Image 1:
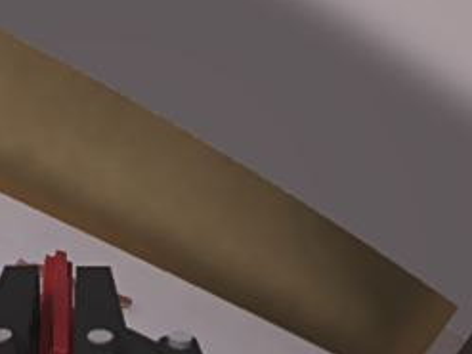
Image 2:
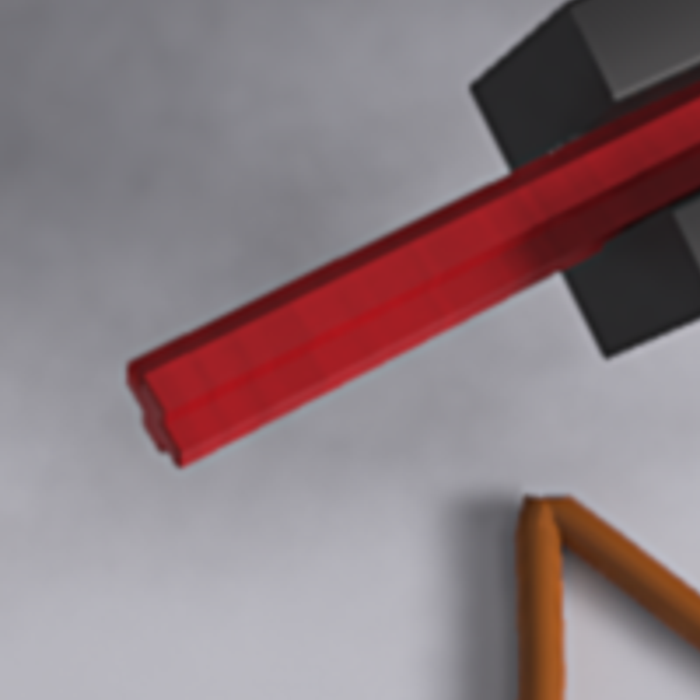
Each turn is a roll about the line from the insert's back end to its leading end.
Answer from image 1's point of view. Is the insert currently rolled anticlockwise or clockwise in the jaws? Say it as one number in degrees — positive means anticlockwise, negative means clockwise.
-17
